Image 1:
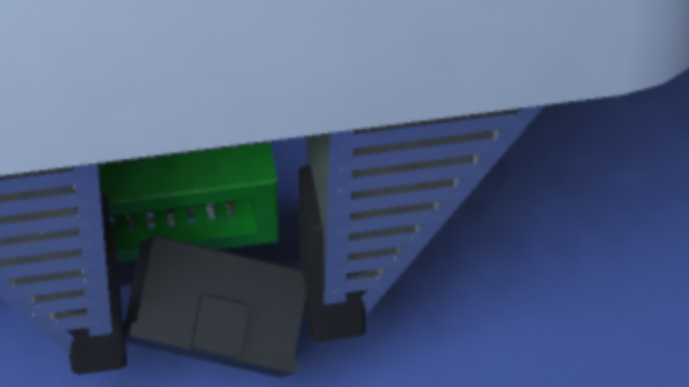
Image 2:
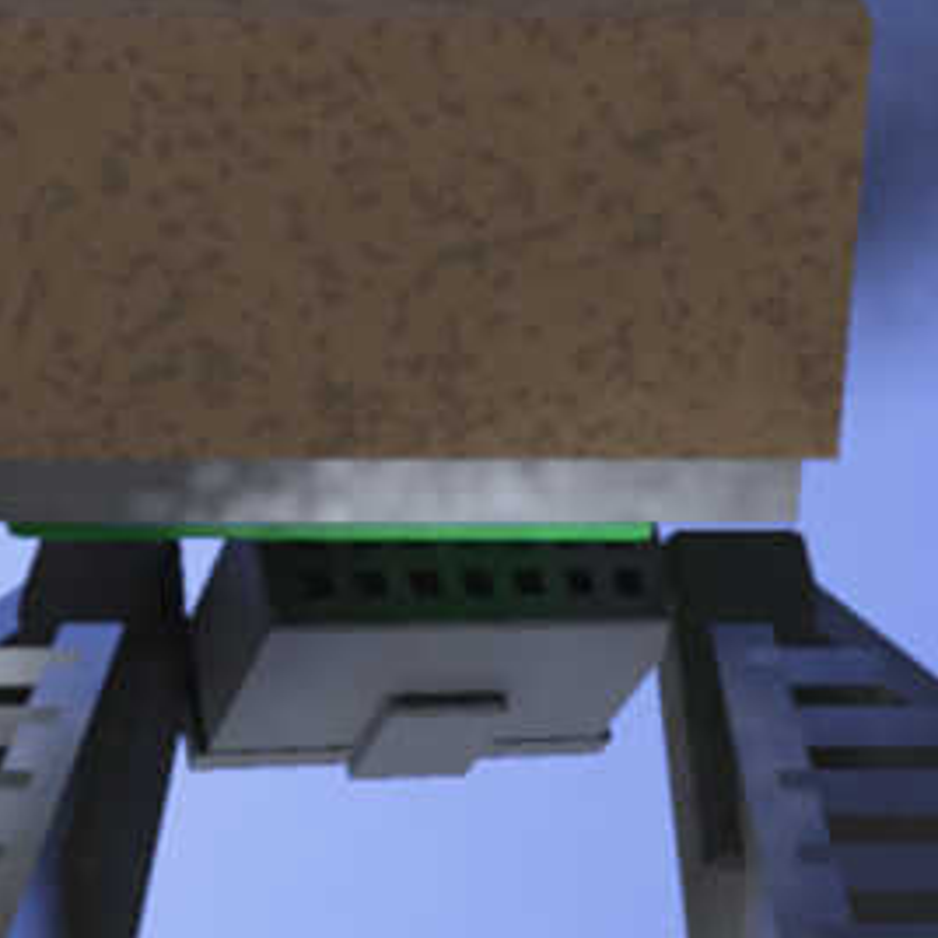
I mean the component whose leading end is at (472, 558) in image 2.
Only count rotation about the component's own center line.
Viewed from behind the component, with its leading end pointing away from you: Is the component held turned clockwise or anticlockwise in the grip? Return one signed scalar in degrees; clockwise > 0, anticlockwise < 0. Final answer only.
13
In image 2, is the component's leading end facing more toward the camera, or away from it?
Toward
